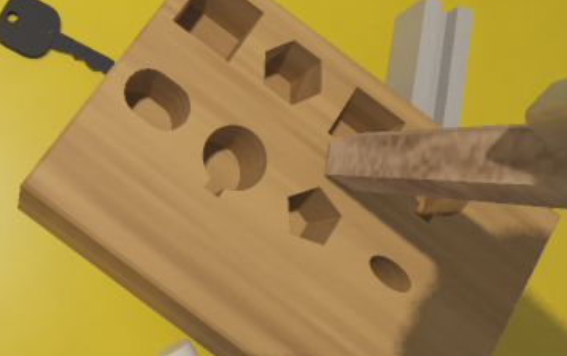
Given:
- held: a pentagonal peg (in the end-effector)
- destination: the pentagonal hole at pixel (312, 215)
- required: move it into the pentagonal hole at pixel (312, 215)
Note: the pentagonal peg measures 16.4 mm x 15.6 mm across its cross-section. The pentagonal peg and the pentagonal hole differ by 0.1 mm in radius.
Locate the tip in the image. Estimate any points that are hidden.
[348, 160]
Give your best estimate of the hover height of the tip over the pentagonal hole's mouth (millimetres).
2
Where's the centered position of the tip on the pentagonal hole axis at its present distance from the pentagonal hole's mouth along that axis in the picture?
[315, 214]
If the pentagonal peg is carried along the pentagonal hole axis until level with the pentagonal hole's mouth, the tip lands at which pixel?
[344, 161]
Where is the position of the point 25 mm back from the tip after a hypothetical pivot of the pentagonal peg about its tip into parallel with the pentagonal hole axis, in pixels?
[404, 138]
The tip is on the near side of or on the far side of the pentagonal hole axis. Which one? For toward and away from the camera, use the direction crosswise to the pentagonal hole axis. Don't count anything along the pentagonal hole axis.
far side
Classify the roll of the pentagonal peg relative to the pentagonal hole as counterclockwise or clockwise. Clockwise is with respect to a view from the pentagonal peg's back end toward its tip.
clockwise
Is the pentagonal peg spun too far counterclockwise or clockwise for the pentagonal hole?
Clockwise
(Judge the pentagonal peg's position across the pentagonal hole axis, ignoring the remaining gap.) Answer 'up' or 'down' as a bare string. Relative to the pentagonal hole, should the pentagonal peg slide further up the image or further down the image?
down
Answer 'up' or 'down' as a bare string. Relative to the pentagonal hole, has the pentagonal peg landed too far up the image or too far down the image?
up
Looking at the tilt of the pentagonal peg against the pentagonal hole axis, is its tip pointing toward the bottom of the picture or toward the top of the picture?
up
